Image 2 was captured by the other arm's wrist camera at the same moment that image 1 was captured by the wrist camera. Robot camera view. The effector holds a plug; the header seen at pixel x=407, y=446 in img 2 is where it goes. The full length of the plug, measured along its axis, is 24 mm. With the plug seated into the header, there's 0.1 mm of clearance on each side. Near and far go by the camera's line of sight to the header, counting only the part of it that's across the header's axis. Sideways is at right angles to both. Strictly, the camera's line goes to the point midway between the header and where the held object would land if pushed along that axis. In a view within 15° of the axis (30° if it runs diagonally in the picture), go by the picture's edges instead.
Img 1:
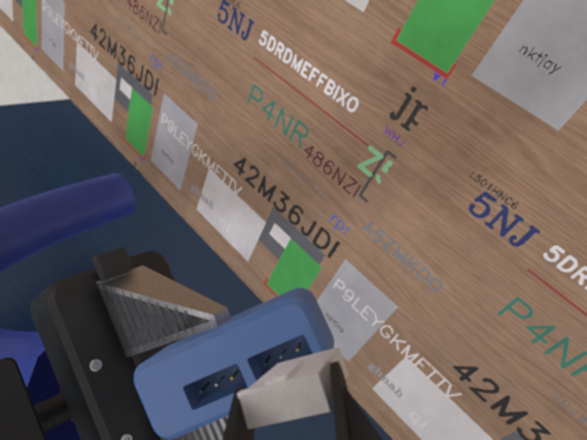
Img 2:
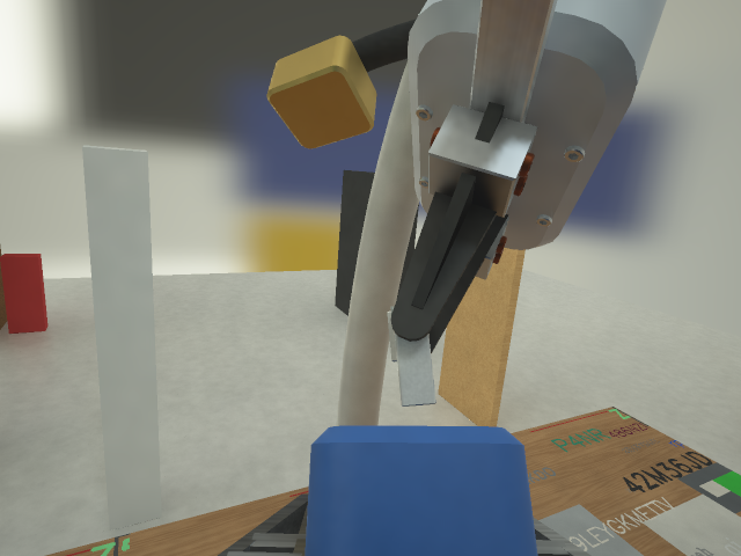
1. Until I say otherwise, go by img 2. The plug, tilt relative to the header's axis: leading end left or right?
right
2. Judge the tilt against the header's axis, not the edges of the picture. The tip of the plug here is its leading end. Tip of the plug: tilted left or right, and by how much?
Right by 4°
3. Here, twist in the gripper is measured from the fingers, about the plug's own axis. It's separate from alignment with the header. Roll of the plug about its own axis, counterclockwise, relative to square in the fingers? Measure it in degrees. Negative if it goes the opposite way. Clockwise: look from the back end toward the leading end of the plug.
2
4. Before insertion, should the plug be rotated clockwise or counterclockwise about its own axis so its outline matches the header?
counterclockwise
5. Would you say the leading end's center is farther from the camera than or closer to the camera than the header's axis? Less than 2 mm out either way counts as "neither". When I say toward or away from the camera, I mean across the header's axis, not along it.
farther
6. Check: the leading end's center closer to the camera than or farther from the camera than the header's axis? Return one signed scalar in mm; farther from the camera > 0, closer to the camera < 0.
11
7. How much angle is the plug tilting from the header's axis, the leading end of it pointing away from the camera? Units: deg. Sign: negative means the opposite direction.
12
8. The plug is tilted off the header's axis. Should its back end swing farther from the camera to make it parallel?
yes
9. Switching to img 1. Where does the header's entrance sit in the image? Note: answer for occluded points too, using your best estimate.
(280, 358)
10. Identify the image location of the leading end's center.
(311, 369)
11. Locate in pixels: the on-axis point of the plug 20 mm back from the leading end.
(288, 395)
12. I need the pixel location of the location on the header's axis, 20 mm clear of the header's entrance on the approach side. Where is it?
(268, 381)
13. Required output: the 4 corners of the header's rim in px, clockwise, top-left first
(246, 358), (303, 333), (315, 358), (257, 383)
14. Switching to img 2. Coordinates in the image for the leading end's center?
(417, 402)
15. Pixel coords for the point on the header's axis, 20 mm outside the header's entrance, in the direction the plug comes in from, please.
(405, 360)
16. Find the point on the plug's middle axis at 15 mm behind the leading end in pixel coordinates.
(411, 345)
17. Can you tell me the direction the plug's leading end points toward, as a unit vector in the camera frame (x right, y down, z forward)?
[0.09, 0.97, -0.21]
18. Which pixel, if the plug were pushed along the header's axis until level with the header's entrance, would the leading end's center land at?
(419, 448)
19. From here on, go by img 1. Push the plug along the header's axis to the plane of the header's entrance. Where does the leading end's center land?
(314, 357)
